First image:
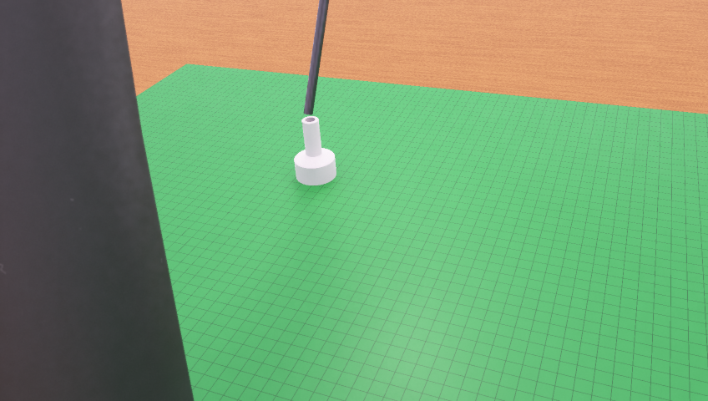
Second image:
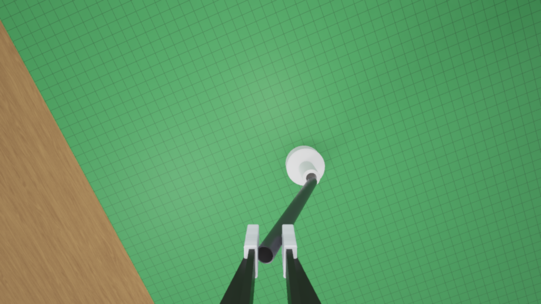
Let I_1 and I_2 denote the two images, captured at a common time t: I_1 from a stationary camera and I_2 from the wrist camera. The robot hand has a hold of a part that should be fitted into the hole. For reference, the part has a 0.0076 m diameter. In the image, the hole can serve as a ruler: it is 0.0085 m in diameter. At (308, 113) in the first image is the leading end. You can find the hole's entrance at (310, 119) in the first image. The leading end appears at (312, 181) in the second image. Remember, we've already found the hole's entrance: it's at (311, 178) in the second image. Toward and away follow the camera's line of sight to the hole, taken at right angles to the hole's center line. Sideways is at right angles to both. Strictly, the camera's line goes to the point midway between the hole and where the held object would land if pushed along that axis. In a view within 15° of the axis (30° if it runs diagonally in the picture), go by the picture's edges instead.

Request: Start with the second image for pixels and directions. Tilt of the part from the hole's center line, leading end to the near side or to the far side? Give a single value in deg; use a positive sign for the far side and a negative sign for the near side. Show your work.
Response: Leading end at (312, 181)
50 mm back along its center line: (298, 203)
If it were straight, that would be at (324, 206)
The difference has a component of 12.5 px to the near side
At about 1.61 px/mm, that's 12.5 / 1.61 = 7.8 mm
Its back end leans asin(7.8 / 50) = 9° that way, so its leading end points to the far side
Final answer: 9
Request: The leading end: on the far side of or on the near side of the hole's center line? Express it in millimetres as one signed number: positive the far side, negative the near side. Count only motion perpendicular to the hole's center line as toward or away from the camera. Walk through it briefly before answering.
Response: The second image: leading end at (312, 181), hole at (311, 178)
The first image: leading end at (308, 113), hole at (310, 119)
Let g be the gap along the axis, d the offset away from the second image's camera, and s the offset to the right in the second image
s ≈ -0.8 mm
In the second image it looks 2.9 mm out along the axis: 0.3 g + 0.95 d + 0.01 s = 2.9
In the first image it looks 5.1 mm out along the axis: 0.9 g + 0.16 d - 0.4 s = 5.1
Solving: g = 5.1 mm, d = 1.5 mm
Final answer: 1.5
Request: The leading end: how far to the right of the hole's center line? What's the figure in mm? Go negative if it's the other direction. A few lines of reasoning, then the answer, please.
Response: Leading end at (312, 181), hole at (311, 178)
Gap along the axis ≈ 5.0 mm
Pushed straight in, it lands at (311, 180)
Its miss has a component of 1.0 px left
Scale that way ≈ 1.29 px/mm
Offset = 1.0 / 1.29 = 0.8 mm
Final answer: -0.8
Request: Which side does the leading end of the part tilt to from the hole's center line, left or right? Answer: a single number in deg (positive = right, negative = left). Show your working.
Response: Leading end at (312, 181)
50 mm back along its center line: (298, 203)
If it were straight, that would be at (324, 206)
The difference has a component of 22.8 px left
At about 1.69 px/mm, that's 22.8 / 1.69 = 13.5 mm
Its back end leans asin(13.5 / 50) = 16° that way, so its leading end points right
Final answer: 16
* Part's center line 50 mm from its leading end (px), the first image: (316, 51)
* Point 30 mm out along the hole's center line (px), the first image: (306, 85)
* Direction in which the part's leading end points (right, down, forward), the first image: [-0.16, 0.92, 0.35]
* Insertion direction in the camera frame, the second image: [0.00, -0.18, 0.98]
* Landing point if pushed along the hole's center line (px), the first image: (308, 119)
